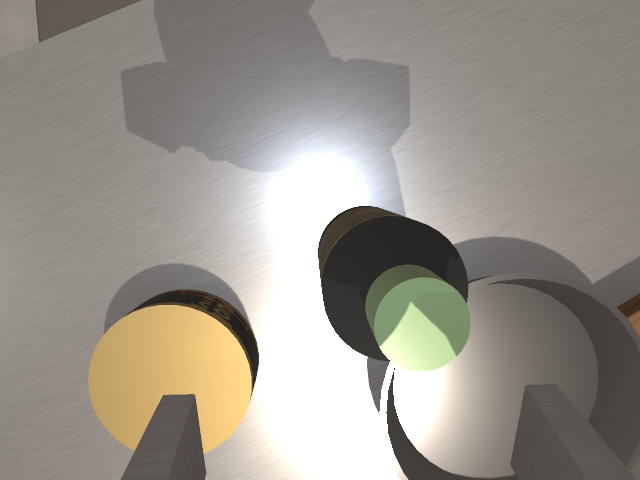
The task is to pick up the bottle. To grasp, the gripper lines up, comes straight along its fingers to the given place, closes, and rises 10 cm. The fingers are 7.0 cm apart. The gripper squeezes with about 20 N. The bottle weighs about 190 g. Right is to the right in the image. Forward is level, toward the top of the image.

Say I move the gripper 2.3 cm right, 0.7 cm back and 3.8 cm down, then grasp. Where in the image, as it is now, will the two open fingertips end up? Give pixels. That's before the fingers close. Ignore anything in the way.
(307, 389) and (535, 382)

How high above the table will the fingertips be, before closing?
13.3 cm

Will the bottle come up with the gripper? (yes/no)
no
